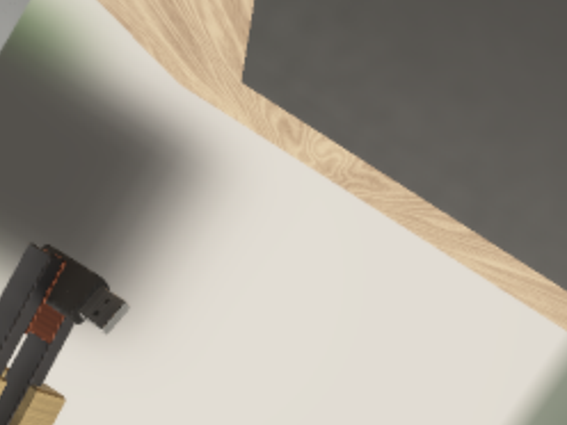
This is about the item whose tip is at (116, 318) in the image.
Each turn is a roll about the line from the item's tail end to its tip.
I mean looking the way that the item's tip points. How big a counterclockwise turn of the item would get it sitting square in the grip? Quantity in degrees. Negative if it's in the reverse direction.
-17
